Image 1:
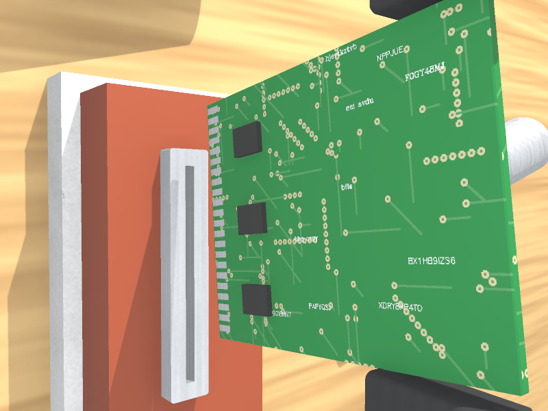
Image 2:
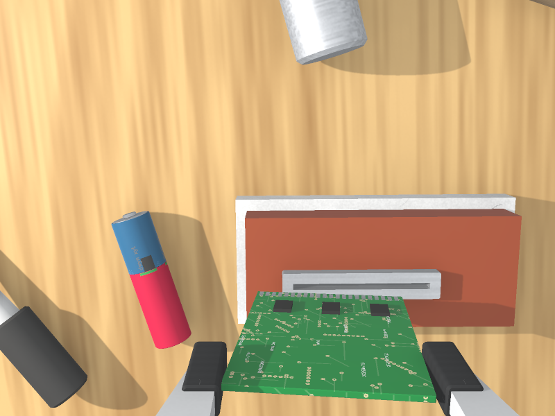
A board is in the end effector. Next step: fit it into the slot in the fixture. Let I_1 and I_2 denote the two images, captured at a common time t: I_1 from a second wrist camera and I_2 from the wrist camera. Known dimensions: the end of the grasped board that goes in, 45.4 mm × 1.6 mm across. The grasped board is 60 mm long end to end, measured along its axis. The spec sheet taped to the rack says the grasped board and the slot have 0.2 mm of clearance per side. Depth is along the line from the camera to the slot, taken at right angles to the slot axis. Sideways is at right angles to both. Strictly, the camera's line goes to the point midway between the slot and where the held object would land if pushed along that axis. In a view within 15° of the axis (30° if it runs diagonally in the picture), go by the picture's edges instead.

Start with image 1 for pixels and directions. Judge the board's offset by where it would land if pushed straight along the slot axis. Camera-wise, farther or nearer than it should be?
Nearer
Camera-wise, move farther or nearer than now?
Farther
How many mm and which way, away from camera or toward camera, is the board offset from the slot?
2.3 mm toward the camera.
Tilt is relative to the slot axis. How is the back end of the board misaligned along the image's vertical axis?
Tilted up
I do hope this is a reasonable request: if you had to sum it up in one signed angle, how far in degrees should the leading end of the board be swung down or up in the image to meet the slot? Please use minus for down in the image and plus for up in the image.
+6°
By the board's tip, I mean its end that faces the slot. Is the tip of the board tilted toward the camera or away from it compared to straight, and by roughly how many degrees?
Away from the camera, 2°
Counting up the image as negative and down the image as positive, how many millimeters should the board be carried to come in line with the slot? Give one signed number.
+11.7 mm
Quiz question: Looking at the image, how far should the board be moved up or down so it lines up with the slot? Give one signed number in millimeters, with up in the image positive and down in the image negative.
-11.7 mm
